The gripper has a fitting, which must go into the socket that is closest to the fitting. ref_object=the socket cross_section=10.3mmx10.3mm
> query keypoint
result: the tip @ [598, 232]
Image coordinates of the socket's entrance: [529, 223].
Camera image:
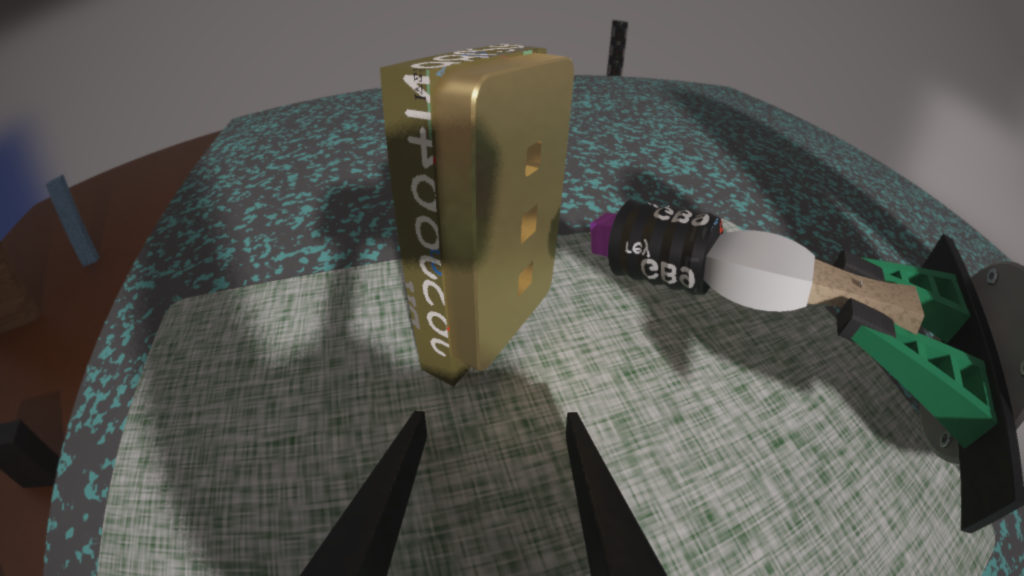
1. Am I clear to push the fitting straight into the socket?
No. Swing the fitting's rear end 6.6° down in the image and 14.9° away from the camera, pivoting on its tip. Turn it 3.2° counterclockwise, as seen from its rear end. Shift the fitting 4 mm down in the image and 2 mm toward the camera. Then guide it straight in.
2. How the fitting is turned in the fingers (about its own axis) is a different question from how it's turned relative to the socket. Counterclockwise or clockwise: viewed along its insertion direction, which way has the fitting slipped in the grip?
It has slipped clockwise in the grip.
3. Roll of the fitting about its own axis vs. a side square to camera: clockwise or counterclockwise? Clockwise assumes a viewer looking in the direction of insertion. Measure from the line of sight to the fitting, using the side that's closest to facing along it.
Counterclockwise
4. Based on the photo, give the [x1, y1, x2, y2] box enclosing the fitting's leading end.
[590, 213, 605, 252]
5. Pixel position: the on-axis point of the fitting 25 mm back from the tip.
[675, 248]
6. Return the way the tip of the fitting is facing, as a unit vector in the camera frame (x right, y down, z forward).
[-0.76, -0.23, 0.61]
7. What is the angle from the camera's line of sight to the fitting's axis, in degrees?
62.6
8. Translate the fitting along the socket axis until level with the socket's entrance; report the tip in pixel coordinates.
[535, 212]
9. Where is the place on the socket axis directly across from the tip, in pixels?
[592, 245]
